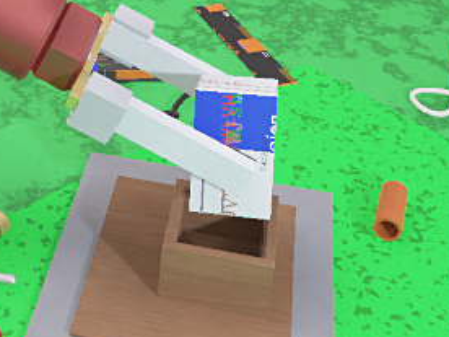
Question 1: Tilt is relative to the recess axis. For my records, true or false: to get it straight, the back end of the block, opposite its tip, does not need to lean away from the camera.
True
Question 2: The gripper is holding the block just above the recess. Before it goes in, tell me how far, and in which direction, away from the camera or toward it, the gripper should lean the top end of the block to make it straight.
21 degrees, toward the camera
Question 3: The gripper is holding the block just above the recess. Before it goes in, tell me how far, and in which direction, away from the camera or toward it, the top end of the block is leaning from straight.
21 degrees, away from the camera
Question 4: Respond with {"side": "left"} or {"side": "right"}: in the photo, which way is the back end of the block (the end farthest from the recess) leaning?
{"side": "left"}
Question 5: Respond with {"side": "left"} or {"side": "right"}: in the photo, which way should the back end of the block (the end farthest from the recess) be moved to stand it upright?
{"side": "right"}
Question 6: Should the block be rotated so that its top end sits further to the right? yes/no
yes
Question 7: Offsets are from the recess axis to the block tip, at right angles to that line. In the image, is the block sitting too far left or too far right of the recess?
Right
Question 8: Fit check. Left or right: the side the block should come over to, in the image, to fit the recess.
Left
